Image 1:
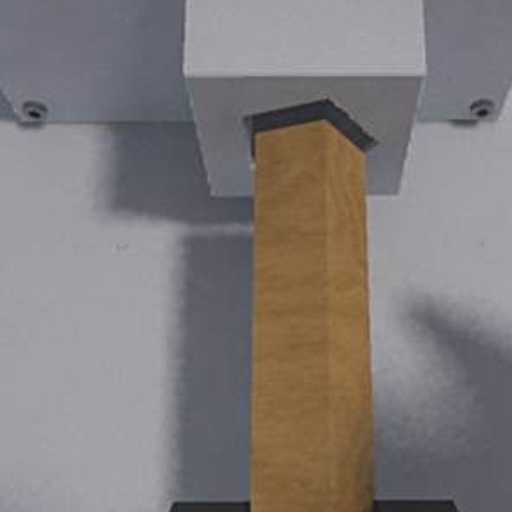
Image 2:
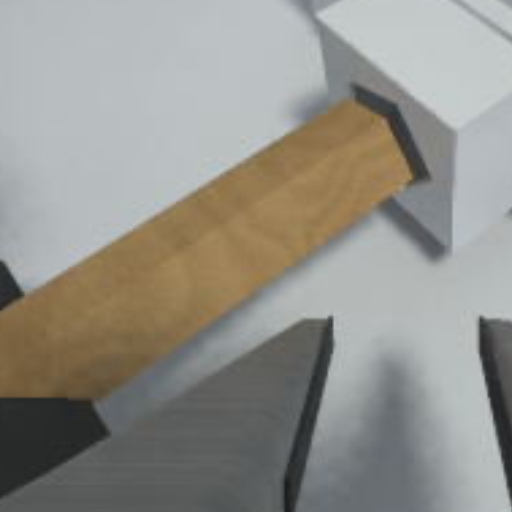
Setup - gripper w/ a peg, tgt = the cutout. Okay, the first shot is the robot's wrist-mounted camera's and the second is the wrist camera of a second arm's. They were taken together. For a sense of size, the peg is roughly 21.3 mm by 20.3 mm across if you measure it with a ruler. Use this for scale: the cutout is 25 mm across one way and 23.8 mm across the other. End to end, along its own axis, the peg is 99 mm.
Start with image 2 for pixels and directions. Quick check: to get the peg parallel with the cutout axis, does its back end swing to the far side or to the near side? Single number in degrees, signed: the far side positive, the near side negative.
0.0

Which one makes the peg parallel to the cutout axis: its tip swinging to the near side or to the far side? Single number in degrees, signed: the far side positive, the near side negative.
0.0

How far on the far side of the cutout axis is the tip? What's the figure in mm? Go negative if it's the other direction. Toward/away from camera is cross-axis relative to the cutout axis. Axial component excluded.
0.0

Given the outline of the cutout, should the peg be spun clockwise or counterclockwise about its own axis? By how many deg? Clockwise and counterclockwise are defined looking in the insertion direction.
0.0°
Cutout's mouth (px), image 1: (305, 143)
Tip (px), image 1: (305, 154)
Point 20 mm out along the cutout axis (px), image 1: (306, 239)
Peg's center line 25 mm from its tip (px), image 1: (306, 276)
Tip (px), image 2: (376, 144)
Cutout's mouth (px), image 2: (386, 138)
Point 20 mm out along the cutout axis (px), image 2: (304, 193)
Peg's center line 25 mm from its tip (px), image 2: (271, 214)
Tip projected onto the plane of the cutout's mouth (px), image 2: (386, 138)
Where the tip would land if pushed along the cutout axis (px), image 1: (305, 143)
